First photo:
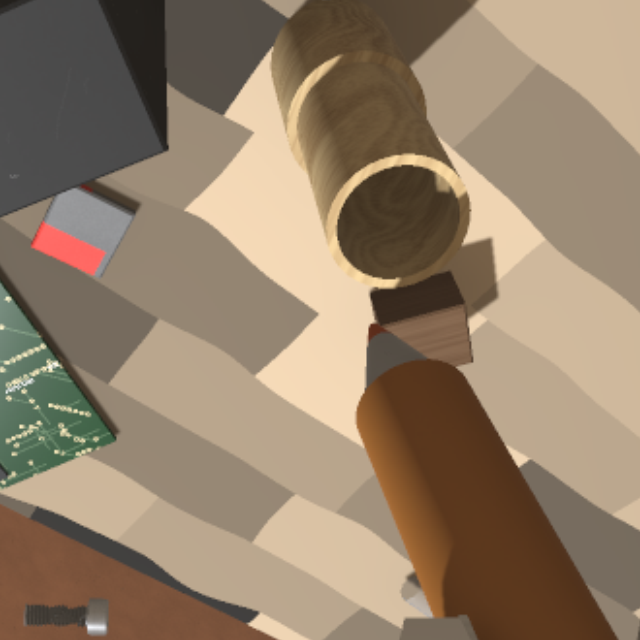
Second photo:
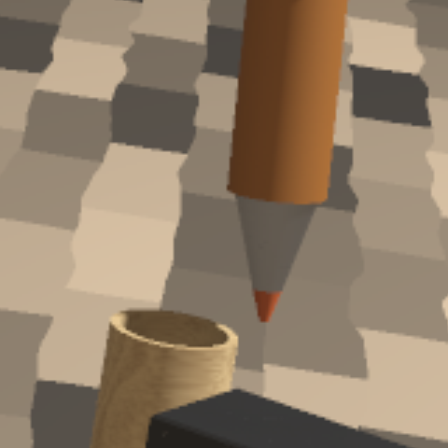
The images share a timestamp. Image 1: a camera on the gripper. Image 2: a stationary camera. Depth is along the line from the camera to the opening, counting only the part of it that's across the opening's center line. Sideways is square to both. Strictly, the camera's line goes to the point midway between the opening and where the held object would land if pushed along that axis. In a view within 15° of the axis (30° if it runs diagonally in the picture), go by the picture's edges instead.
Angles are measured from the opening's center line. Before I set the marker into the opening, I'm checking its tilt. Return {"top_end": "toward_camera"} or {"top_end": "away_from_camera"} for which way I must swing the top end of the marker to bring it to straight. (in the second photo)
{"top_end": "toward_camera"}
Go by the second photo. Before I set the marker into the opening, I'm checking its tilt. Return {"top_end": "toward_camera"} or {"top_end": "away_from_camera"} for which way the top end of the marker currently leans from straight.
{"top_end": "away_from_camera"}
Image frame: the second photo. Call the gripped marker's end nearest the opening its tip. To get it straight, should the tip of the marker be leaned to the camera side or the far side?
Lean it 4° to the far side.
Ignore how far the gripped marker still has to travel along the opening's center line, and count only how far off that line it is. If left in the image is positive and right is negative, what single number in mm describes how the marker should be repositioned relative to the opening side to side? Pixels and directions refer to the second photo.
+16 mm
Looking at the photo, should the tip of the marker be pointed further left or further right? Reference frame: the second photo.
It should be pointed further left.
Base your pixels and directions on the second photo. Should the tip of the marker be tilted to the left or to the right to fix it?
The tip should be tilted to the left.
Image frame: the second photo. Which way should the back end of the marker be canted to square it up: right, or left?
It should be canted right.
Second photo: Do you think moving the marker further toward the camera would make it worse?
No
